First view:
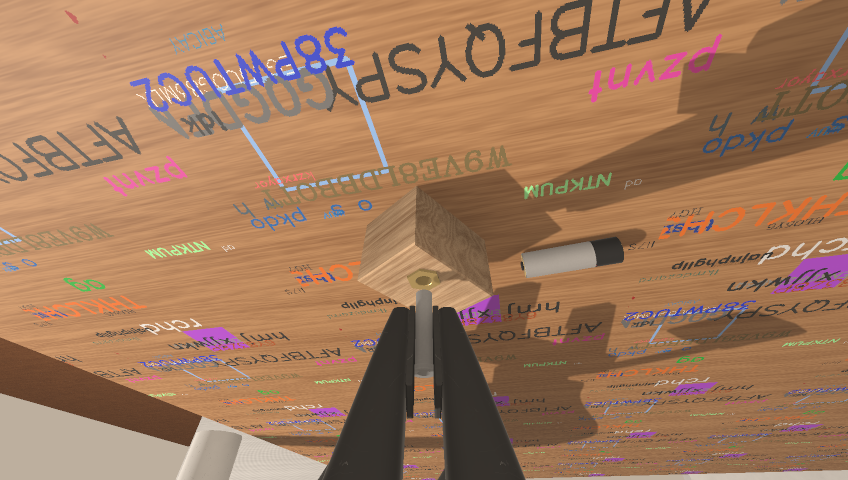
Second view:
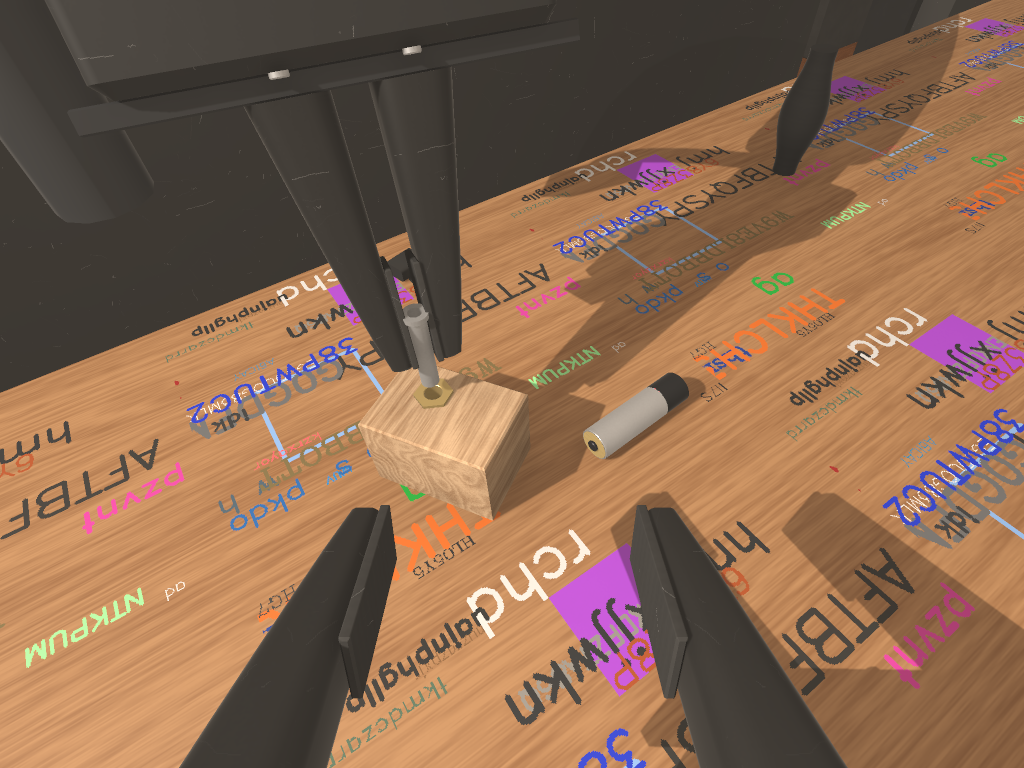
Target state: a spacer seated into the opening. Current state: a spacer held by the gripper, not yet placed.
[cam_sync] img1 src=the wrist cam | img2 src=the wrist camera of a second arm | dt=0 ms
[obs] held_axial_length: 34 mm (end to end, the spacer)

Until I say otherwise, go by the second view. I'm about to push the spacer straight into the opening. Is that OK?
Yes. It's lined up and straight, so guide it straight in.

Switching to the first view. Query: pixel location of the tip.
[423, 294]

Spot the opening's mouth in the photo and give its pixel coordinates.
[424, 281]

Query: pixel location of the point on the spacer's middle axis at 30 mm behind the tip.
[423, 363]

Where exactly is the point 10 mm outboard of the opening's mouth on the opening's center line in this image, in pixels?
[423, 300]

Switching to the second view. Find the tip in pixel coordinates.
[430, 380]

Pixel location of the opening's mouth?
[433, 392]

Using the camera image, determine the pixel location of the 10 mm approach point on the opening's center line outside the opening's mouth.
[428, 374]

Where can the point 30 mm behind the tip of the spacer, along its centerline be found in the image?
[416, 320]

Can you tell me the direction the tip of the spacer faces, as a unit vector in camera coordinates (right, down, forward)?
[0.04, 0.65, 0.76]

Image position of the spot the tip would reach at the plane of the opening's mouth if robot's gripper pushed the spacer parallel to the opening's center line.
[433, 392]

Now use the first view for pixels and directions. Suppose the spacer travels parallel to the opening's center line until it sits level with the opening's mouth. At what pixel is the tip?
[424, 281]
